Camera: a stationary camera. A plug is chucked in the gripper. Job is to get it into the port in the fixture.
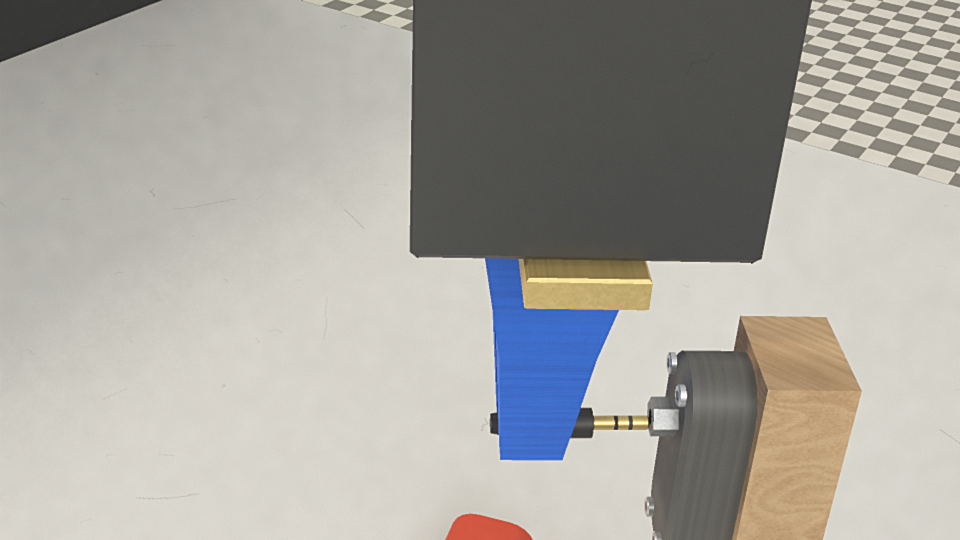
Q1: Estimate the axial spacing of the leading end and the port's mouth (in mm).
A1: 0.2 mm

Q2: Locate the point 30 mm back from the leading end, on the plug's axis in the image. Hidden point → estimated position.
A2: (525, 423)

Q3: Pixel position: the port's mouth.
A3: (650, 416)

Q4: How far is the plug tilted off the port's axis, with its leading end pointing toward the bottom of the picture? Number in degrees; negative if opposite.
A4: -1

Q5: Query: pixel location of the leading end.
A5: (648, 422)

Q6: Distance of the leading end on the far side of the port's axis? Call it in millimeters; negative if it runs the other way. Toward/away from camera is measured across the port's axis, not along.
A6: 1.3

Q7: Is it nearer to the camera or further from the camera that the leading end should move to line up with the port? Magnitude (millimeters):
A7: nearer, 1.3 mm

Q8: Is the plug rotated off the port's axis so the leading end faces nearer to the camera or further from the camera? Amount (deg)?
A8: further, 1 deg

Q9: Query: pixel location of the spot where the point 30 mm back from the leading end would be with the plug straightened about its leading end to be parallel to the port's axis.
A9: (524, 421)

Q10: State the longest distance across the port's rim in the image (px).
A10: 16 px

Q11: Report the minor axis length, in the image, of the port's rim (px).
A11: 3 px

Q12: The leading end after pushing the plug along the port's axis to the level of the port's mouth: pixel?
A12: (649, 422)

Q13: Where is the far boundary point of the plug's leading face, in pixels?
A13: (647, 422)

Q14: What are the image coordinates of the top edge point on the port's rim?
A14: (650, 408)

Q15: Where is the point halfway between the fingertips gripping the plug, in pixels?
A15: (528, 437)

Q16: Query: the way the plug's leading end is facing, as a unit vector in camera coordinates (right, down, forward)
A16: [1.00, 0.00, 0.07]

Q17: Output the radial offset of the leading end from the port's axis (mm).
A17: 1.9 mm

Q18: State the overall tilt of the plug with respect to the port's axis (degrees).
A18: 1 deg
